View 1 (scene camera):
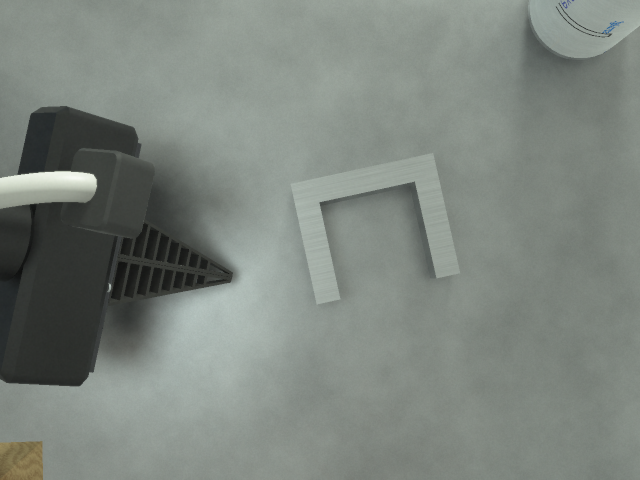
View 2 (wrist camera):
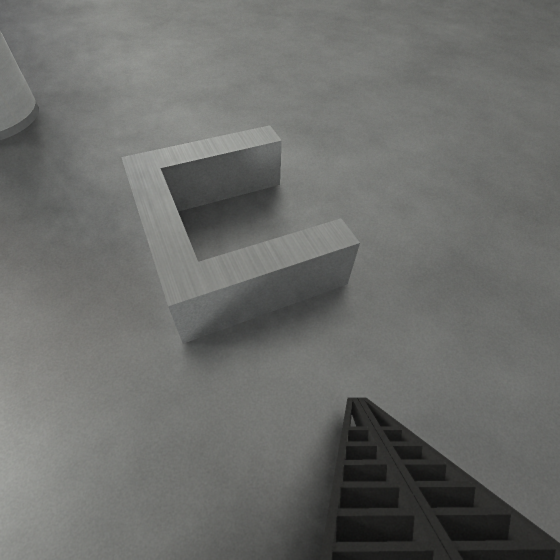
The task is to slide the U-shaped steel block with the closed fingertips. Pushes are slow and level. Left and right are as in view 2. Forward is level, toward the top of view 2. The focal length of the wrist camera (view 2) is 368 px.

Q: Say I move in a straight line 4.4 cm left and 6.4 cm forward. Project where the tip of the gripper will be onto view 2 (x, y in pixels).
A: [238, 258]

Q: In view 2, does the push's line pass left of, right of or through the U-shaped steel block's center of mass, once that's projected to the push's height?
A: Through it

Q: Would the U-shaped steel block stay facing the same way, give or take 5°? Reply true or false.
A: true
